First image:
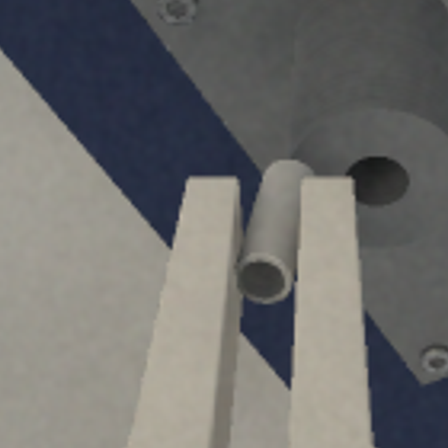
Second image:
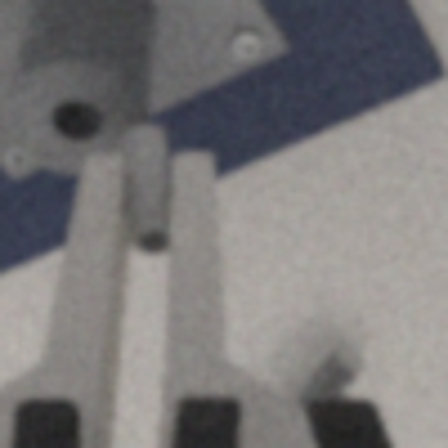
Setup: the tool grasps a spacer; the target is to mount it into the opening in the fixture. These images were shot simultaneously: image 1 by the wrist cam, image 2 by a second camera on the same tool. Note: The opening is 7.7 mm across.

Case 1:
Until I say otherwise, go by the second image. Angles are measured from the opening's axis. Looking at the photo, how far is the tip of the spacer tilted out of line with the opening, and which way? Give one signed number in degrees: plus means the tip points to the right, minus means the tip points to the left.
-7°

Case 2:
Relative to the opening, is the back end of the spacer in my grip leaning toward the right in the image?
Yes
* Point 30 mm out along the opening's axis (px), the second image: (55, 261)
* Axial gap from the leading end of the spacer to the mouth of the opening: 3 mm
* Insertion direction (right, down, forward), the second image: [0.00, -0.68, 0.73]

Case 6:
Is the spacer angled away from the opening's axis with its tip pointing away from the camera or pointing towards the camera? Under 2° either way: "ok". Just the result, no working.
Towards

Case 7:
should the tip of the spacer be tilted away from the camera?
yes
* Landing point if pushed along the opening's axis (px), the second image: (145, 129)
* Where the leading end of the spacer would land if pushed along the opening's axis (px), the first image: (290, 169)
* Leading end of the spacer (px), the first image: (290, 182)
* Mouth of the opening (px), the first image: (376, 181)
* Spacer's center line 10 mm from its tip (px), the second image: (149, 189)
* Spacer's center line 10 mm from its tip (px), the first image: (276, 230)
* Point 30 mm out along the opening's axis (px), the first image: (378, 365)
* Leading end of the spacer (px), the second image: (144, 139)
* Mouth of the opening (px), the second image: (77, 120)

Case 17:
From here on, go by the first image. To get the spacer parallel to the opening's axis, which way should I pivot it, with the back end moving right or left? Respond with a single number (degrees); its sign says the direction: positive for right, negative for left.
6

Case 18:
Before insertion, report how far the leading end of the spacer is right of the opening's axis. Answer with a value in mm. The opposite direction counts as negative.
-10

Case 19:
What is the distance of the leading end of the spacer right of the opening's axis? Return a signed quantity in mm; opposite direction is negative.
-10
